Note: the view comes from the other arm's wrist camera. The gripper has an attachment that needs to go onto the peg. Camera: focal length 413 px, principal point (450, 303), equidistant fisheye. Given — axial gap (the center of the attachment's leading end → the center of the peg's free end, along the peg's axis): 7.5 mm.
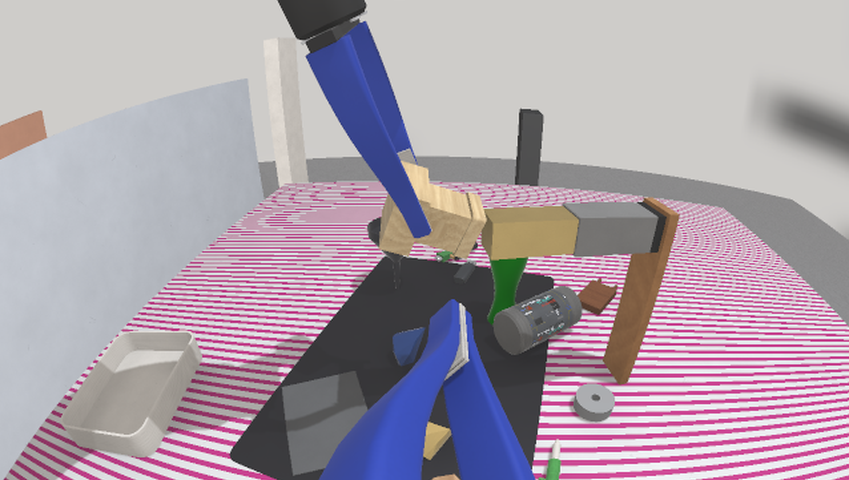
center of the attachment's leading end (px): (473, 226)
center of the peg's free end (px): (486, 233)
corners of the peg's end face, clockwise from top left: (482, 208), (493, 223), (491, 260), (480, 243)
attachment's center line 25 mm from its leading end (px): (436, 216)
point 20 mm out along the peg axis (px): (456, 236)
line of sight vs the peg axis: 75°
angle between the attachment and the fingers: 49°
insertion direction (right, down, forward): [0.98, -0.10, 0.17]
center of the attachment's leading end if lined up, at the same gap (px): (475, 234)
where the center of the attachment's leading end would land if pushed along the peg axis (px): (484, 226)
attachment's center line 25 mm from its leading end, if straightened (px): (434, 229)
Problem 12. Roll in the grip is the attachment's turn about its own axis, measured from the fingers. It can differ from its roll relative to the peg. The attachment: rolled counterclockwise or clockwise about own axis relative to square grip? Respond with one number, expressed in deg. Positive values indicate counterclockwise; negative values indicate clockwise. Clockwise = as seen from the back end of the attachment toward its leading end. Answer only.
0
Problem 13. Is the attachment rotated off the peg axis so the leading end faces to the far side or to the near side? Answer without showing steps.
far side
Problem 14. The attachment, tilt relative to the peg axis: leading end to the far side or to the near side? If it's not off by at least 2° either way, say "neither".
far side
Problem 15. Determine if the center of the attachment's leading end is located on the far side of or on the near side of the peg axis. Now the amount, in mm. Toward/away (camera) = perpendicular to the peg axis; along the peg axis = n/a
Hard to tell from this view: probably between 6.0 mm to the near side and 8.0 mm to the far side. I'd look again from closer, or from another side.
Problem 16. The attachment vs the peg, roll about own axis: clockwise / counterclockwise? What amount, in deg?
12° clockwise
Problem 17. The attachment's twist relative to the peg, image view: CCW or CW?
CW
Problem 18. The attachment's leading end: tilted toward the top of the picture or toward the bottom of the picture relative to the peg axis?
down
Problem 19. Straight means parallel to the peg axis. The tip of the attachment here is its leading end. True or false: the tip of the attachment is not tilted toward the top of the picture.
True
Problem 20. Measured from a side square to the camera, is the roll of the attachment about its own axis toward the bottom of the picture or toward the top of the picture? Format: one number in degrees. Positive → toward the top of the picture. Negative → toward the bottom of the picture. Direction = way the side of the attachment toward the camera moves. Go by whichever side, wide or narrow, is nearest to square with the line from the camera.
-30
